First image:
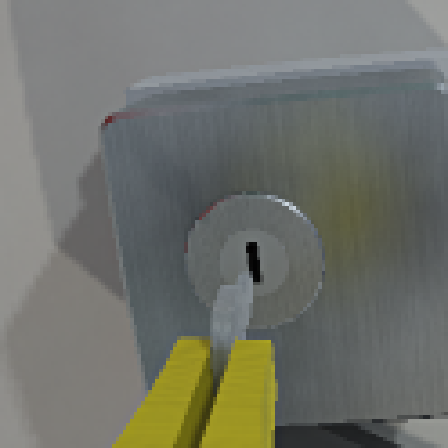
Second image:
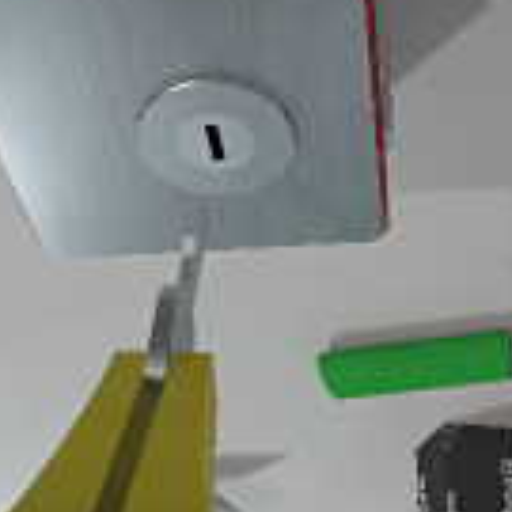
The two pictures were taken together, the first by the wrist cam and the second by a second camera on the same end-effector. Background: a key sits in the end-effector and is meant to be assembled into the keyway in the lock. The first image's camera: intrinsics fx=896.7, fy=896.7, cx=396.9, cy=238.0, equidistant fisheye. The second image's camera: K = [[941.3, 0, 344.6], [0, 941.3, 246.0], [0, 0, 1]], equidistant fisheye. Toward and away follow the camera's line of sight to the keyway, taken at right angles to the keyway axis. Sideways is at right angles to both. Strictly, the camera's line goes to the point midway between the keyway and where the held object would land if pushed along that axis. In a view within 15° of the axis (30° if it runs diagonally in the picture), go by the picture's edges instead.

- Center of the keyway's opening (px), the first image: [253, 263]
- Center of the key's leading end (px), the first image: [247, 288]
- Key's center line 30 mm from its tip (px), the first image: [230, 350]
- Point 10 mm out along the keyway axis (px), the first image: [246, 279]
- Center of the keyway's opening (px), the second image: [215, 143]
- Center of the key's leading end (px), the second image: [203, 198]
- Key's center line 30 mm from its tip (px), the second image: [173, 351]
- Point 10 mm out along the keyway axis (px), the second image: [210, 184]
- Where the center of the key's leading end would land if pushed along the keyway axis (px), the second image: [210, 140]
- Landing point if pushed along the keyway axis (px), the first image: [258, 265]

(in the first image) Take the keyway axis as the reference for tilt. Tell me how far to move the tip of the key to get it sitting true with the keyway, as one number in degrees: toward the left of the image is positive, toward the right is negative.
-3°

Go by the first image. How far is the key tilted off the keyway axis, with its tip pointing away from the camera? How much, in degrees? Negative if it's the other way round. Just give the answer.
2
